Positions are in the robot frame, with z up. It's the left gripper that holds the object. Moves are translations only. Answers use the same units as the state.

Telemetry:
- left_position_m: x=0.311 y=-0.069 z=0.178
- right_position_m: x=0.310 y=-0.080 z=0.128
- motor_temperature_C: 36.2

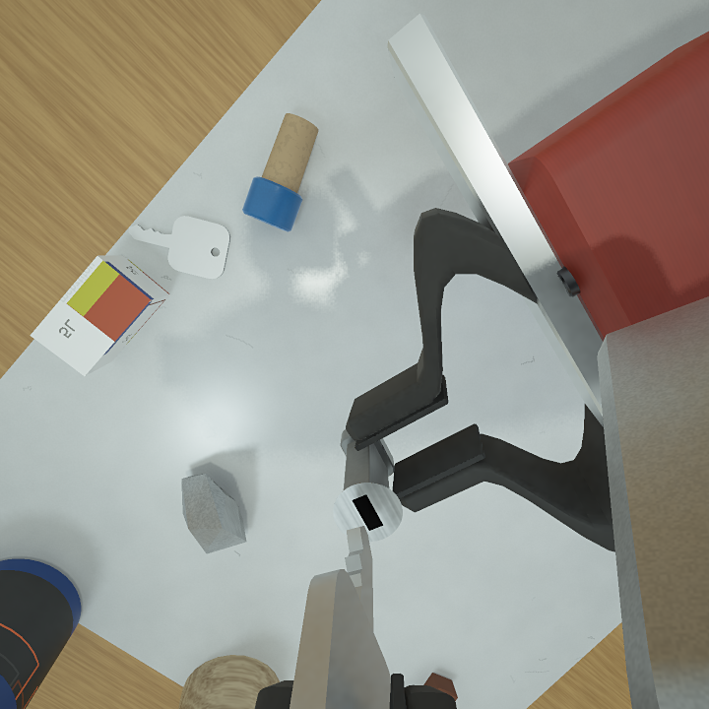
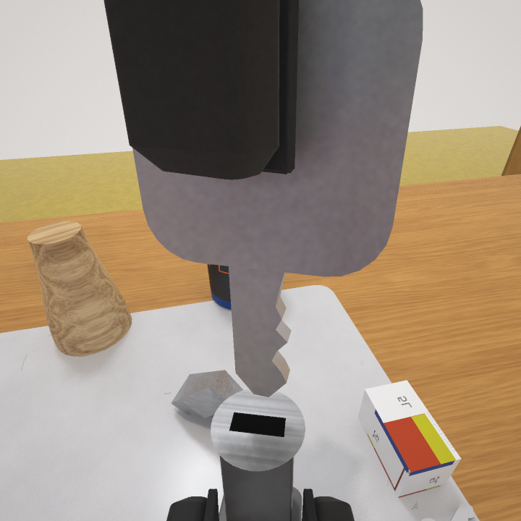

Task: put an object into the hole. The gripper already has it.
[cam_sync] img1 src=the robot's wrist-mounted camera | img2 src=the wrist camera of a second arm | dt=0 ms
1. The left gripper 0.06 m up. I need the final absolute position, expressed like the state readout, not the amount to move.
x=0.311 y=-0.069 z=0.238
